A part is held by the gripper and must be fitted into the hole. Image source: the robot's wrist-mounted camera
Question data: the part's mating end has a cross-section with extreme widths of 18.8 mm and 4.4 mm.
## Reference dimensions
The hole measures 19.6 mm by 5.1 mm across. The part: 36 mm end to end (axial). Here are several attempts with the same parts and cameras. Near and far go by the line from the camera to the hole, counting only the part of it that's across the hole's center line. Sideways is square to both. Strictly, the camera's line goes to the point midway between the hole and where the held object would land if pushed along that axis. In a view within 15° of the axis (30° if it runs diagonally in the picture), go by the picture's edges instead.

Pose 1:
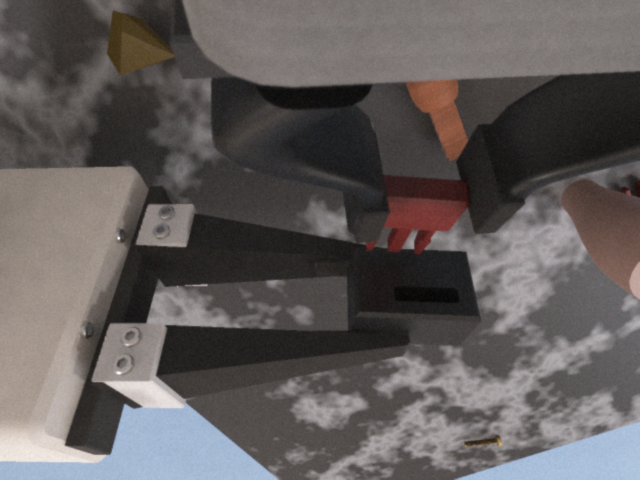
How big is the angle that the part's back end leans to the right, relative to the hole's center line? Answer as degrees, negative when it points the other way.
+5
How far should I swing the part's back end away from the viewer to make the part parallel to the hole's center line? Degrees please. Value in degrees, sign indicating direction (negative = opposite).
+11
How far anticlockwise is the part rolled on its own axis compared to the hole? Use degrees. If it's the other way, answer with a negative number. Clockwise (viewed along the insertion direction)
-2
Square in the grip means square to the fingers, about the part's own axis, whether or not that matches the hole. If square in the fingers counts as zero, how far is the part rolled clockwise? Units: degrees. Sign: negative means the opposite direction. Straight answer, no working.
+9
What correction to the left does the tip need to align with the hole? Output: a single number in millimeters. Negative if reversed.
-15.1
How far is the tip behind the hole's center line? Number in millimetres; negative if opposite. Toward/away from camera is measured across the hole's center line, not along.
+8.8
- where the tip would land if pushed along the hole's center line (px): (390, 252)

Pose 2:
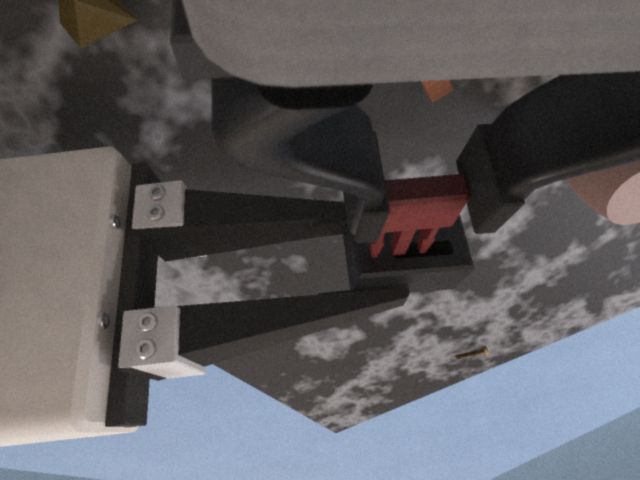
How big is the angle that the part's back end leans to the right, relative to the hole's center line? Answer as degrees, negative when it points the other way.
-2
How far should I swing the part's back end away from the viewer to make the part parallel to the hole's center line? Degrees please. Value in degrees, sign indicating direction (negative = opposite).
+1
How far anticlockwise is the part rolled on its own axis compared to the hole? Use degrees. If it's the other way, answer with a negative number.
0
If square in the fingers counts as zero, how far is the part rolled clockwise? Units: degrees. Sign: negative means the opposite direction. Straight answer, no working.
0
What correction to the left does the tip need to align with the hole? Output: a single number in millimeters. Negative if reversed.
-6.9
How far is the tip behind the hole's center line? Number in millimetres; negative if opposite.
-5.3
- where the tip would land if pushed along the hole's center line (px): (395, 251)

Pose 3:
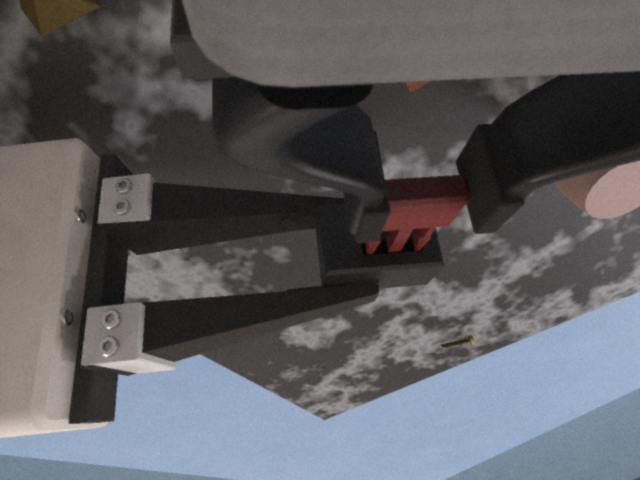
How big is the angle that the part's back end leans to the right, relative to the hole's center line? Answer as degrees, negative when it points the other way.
0
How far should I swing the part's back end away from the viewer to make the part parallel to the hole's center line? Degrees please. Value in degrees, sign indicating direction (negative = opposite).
0
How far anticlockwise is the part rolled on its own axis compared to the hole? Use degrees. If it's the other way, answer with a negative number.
0
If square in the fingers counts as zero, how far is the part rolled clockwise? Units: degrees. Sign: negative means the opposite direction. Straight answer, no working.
0
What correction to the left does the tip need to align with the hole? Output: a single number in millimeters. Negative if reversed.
+0.2
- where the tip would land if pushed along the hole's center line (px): (392, 245)

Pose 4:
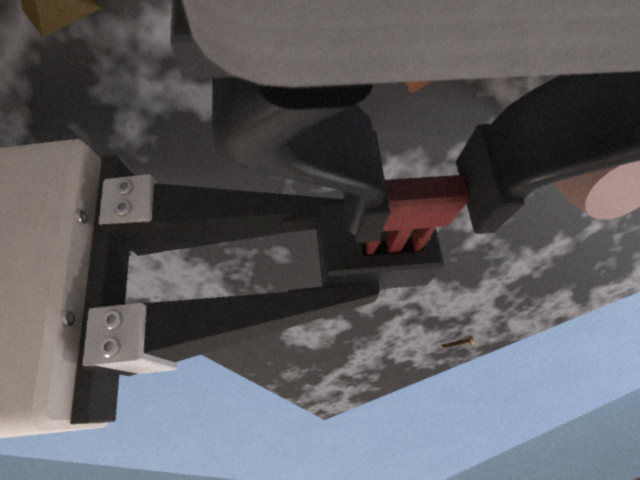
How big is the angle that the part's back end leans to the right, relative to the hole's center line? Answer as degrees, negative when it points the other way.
0
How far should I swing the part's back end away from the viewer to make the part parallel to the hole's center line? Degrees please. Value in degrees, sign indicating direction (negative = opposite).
0
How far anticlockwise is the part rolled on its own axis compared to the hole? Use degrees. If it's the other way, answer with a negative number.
0
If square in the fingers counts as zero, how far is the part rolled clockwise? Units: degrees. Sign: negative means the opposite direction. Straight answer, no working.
0
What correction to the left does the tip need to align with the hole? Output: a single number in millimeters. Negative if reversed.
0.0
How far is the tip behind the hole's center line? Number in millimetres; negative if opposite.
0.0
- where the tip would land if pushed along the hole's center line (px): (392, 246)

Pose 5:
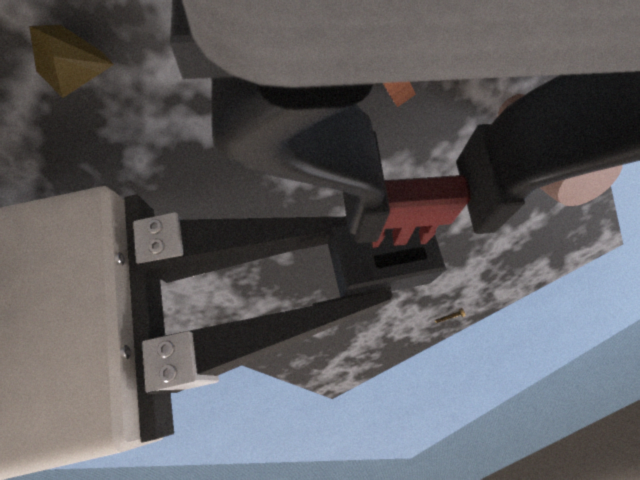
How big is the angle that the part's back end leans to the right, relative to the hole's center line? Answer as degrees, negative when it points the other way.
-4
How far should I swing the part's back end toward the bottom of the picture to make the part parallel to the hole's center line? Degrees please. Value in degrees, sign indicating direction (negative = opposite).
-1
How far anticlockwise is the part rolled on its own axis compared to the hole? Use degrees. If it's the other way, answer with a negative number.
-8
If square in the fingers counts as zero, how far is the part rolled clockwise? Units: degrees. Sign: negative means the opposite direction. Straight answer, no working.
+2
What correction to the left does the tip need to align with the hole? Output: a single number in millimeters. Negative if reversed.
-5.5
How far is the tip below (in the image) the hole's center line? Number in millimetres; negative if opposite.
+0.7
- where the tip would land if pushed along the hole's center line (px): (385, 258)

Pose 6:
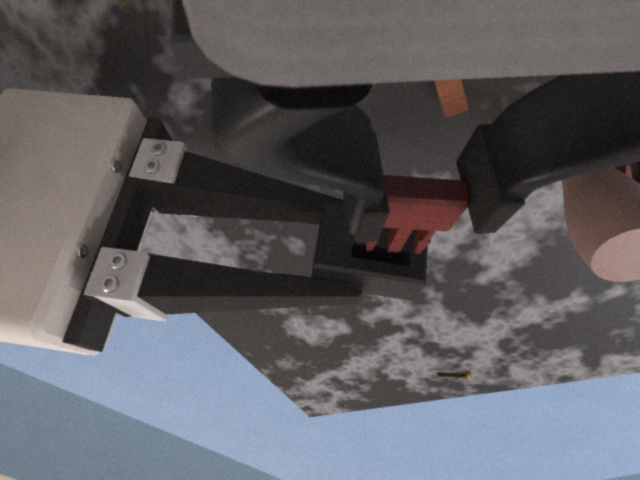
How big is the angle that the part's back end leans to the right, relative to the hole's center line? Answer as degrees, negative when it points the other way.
0
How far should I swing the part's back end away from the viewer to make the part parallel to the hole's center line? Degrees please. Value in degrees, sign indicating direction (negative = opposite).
0
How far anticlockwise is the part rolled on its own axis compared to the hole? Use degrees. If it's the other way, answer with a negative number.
+5
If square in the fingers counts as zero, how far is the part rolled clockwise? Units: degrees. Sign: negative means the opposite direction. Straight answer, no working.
+9
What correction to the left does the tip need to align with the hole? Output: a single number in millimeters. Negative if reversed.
+2.1
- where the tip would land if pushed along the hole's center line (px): (388, 254)

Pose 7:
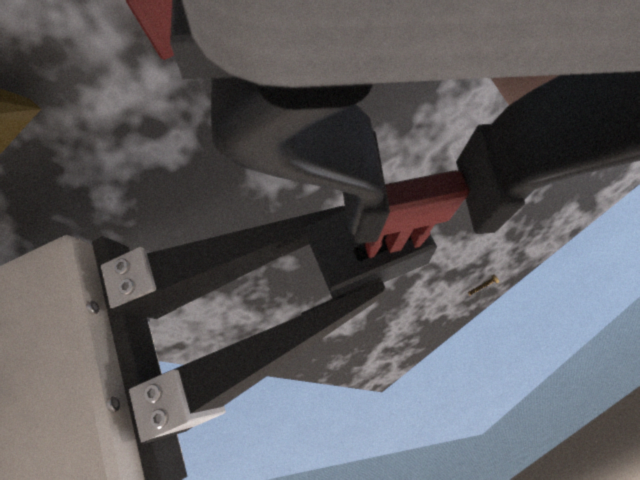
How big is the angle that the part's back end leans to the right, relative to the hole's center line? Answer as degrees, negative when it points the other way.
+7
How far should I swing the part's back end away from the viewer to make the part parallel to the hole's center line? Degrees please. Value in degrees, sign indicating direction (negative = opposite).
-6
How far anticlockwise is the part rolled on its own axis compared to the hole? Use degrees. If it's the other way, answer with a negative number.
-8
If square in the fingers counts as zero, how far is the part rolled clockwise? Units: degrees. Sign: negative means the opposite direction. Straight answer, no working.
-8
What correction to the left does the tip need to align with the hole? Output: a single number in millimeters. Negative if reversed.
+3.2
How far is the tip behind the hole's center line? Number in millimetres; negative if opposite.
-1.4
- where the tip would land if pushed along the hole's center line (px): (392, 249)

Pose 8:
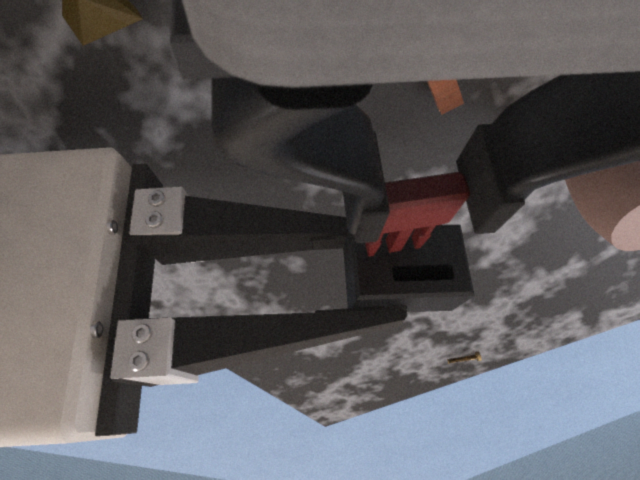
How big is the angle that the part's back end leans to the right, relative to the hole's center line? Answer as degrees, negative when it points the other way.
-1
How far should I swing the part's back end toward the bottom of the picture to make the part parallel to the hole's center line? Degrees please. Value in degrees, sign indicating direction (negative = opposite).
0
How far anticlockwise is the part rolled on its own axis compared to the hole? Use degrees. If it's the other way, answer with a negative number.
+8
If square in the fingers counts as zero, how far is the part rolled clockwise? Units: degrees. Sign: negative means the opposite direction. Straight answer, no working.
-5
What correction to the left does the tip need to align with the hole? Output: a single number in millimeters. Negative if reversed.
-9.9
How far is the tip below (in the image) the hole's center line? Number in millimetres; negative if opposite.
-7.7
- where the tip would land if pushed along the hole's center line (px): (390, 249)
